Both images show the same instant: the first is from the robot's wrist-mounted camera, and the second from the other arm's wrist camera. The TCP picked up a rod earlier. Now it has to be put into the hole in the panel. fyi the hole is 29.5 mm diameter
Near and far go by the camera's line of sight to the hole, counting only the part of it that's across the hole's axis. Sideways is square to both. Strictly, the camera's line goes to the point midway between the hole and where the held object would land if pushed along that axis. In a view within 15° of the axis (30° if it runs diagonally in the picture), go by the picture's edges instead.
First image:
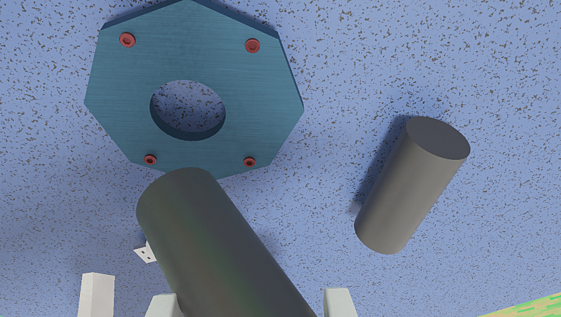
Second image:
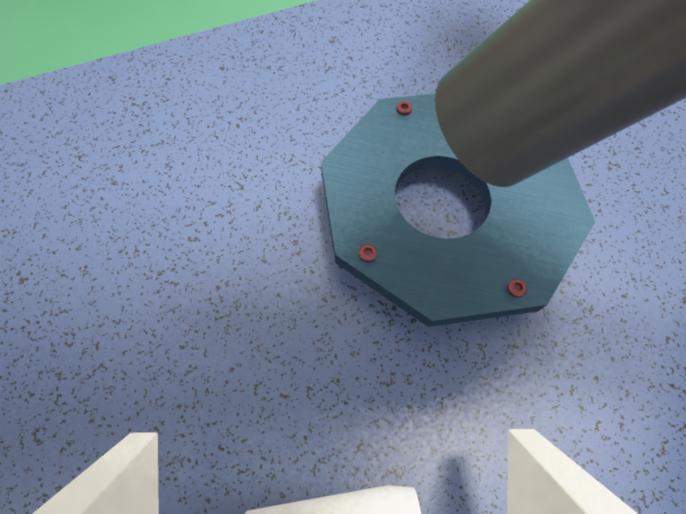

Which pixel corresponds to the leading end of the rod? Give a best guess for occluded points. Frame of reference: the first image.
(179, 202)

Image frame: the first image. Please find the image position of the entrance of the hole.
(188, 112)

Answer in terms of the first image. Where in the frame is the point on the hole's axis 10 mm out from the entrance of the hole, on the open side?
(184, 128)

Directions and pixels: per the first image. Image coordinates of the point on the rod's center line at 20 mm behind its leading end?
(204, 243)

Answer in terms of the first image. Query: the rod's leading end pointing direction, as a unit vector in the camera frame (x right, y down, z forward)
[-0.54, -0.56, 0.64]

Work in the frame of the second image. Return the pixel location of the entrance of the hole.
(442, 195)

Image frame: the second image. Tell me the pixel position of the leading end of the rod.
(484, 127)

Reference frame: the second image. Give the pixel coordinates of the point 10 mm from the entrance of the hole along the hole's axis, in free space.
(450, 176)

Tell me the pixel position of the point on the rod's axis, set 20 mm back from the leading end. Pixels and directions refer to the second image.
(567, 71)

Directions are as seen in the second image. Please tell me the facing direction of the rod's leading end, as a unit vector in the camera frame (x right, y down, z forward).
[-0.52, 0.29, 0.81]

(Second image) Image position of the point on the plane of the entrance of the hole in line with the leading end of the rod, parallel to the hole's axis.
(443, 217)

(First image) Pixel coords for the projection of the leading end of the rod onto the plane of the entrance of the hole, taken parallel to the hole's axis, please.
(193, 127)

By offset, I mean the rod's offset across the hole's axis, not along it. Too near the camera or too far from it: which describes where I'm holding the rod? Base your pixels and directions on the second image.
Too near the camera.

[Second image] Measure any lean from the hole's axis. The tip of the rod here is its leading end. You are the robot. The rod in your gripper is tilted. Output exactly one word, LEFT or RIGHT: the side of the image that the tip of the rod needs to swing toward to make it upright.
RIGHT
